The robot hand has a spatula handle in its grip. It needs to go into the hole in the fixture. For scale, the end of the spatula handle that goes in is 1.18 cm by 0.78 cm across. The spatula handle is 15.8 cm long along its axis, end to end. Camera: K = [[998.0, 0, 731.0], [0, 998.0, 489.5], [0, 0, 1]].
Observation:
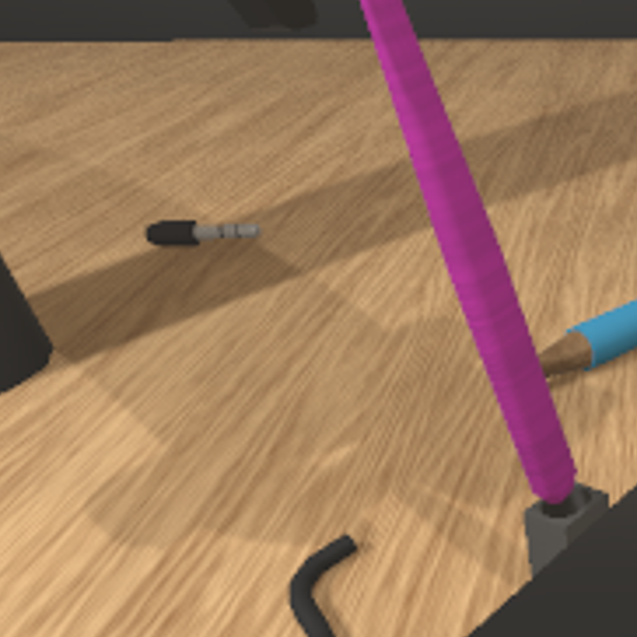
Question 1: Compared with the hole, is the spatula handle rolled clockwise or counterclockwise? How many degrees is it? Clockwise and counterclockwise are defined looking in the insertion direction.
Unclear from this view: probably between 28° clockwise and 1° counterclockwise. I'd look again from closer, or from another side.

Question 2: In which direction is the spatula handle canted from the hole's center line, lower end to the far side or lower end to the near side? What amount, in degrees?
2° to the far side

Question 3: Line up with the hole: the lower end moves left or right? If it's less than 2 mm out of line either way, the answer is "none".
none

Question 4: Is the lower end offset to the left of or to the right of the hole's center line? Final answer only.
Left

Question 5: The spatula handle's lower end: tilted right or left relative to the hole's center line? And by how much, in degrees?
11° right

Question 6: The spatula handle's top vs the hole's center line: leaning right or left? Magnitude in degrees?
11° left

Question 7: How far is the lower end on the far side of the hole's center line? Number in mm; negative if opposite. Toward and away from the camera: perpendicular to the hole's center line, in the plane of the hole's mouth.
-1
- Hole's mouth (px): (565, 502)
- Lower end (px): (559, 494)
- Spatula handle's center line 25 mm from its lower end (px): (526, 402)
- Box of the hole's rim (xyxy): [540, 487, 591, 518]
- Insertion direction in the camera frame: [0.00, 0.83, 0.55]
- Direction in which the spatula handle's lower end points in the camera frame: [0.18, 0.78, 0.60]
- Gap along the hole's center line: 3 mm
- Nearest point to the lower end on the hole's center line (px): (564, 491)
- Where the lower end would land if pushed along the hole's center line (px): (560, 505)
